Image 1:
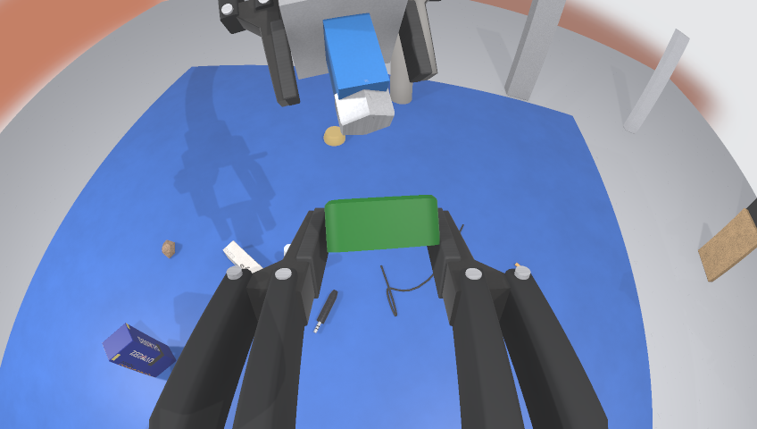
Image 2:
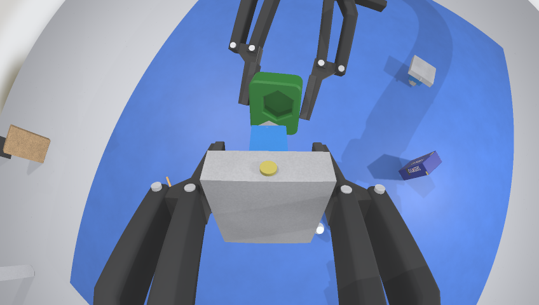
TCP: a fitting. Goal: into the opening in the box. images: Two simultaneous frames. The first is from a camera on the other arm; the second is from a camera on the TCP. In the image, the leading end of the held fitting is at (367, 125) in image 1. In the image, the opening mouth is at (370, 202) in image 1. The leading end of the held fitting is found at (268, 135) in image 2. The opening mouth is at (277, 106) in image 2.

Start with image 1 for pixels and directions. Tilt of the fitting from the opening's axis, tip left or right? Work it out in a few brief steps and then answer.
Tip at (367, 125)
50 mm back along its center line: (342, 25)
If it were straight, that would be at (361, 23)
The difference has a component of 19.4 px left
At about 2.28 px/mm, that's 19.4 / 2.28 = 8.5 mm
Its rear end leans asin(8.5 / 50) = 10° that way, so its tip points right
Answer: right
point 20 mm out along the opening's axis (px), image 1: (367, 149)
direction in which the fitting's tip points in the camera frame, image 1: [0.23, 0.97, -0.04]
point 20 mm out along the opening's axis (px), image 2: (272, 123)
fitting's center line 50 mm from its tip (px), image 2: (267, 207)
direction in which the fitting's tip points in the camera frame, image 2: [0.00, -0.71, 0.70]
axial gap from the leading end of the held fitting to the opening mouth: 30.0 mm
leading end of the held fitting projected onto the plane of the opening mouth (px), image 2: (276, 108)
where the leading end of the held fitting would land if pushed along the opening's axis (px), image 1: (372, 202)
